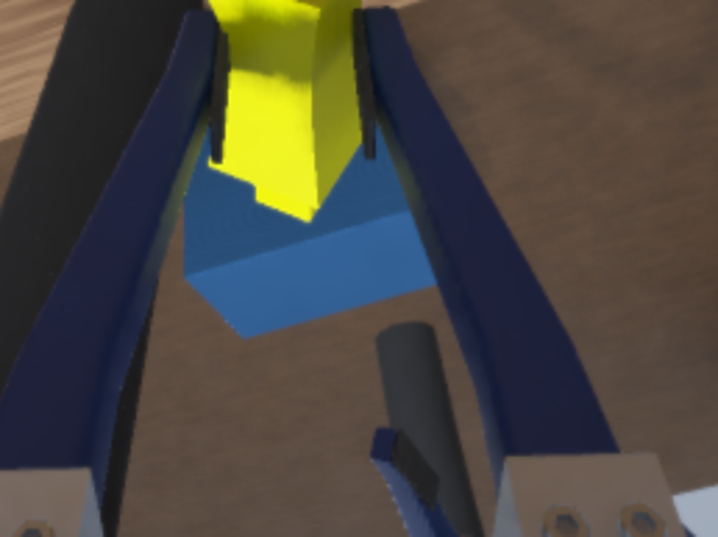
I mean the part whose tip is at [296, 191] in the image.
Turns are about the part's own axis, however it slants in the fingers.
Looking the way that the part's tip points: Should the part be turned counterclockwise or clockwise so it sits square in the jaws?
counterclockwise
